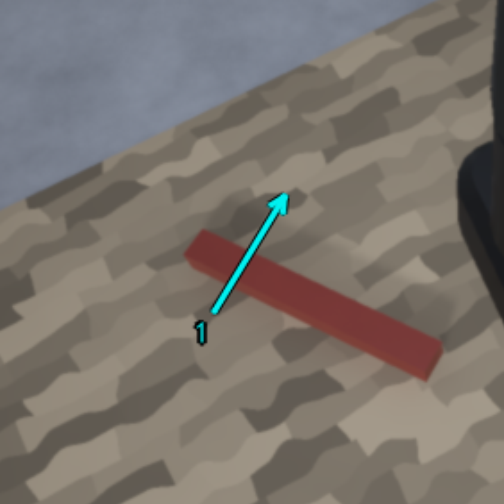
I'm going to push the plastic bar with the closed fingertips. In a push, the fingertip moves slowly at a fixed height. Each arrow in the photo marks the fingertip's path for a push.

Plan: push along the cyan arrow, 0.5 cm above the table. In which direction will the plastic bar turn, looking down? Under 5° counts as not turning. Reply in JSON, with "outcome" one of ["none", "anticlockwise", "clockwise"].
{"outcome": "clockwise"}
